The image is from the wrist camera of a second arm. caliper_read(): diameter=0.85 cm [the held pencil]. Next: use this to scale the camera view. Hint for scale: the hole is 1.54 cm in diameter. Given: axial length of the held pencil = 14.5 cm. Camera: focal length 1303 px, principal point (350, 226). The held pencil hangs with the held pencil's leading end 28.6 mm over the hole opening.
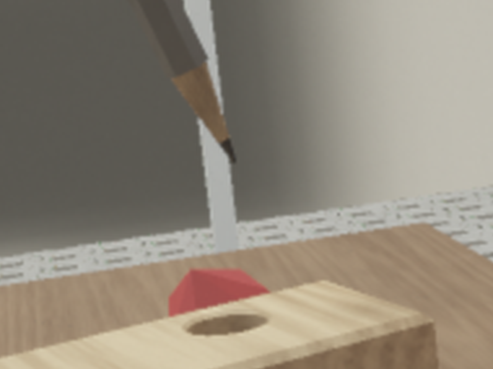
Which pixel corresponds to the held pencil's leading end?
(234, 162)
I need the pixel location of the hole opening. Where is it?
(227, 322)
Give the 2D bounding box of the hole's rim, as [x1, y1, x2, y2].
[185, 310, 268, 334]
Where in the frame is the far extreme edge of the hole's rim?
(226, 311)
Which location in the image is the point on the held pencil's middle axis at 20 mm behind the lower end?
(186, 65)
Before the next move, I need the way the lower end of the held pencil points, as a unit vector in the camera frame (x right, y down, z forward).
[0.41, 0.87, 0.29]
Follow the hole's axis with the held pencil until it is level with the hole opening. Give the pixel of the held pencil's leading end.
(252, 310)
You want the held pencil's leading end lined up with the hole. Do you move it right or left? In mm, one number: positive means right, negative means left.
-5
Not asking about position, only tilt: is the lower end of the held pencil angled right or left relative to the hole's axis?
Right
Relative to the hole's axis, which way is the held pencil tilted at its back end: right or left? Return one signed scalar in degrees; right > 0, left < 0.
-19
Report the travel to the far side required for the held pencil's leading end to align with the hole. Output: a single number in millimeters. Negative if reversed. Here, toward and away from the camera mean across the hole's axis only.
-6
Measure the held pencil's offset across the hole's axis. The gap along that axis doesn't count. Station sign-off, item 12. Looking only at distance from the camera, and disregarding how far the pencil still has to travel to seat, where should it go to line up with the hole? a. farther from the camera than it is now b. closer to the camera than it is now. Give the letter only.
b
